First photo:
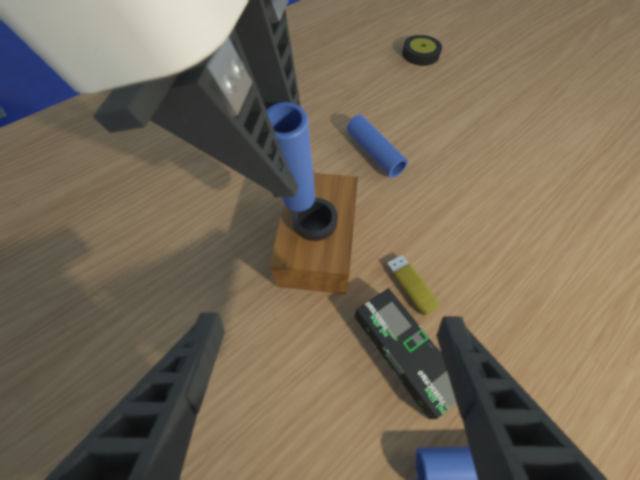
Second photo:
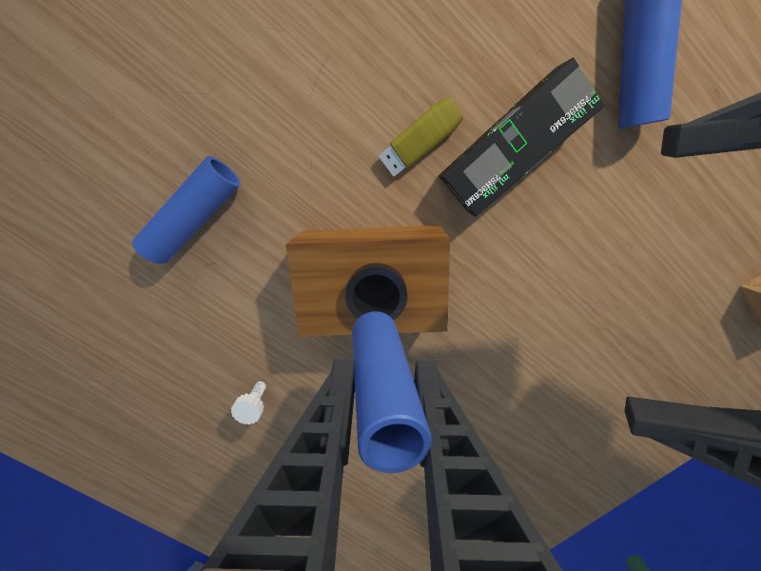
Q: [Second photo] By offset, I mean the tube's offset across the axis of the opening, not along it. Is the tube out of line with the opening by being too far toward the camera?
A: No

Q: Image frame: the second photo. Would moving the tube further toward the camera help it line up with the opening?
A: Yes

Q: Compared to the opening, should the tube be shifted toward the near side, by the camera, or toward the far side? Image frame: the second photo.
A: Toward the near side, 10 mm.

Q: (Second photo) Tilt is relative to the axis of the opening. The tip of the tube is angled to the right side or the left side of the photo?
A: It is angled to the left side.
